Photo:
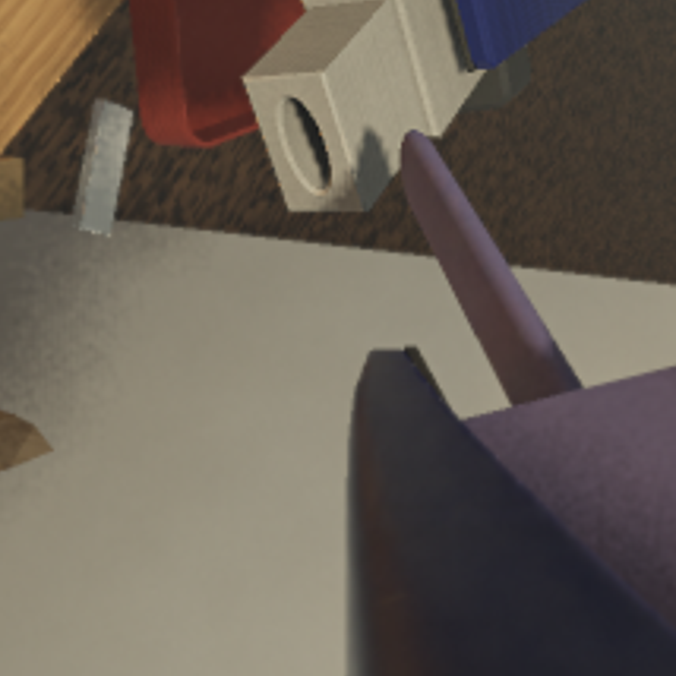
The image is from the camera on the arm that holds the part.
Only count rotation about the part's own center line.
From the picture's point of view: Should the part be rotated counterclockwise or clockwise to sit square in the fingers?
Clockwise
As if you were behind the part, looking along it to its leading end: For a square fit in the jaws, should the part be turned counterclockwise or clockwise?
Clockwise
